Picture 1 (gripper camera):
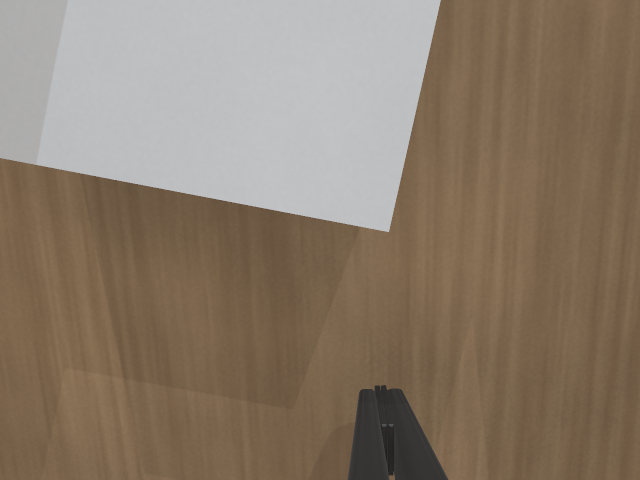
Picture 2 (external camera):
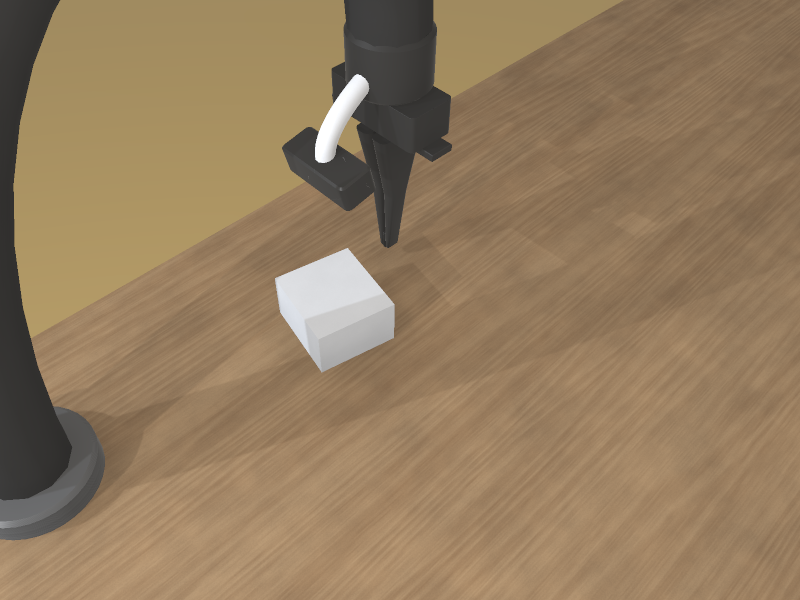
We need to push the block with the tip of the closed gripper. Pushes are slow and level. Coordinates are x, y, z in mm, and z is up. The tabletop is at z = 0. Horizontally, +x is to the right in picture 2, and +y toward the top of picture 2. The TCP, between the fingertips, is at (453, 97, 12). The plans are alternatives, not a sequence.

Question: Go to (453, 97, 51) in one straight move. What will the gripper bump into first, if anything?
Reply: Nothing

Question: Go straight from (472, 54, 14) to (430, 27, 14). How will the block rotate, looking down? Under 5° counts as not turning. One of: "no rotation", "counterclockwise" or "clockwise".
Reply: no rotation

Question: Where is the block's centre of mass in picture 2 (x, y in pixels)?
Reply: (335, 308)

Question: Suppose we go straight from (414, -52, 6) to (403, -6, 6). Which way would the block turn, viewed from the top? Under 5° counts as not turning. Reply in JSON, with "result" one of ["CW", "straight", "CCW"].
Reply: {"result": "CW"}

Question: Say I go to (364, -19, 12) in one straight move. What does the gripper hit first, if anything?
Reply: The block

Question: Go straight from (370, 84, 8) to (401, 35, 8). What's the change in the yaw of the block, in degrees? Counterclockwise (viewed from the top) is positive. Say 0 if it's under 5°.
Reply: 0

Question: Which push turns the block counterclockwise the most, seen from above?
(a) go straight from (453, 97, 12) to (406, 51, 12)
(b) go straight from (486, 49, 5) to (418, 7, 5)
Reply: (a)

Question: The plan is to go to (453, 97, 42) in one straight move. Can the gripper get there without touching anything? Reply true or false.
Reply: true

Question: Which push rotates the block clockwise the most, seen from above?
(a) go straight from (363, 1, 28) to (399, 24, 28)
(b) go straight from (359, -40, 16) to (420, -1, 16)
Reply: (a)
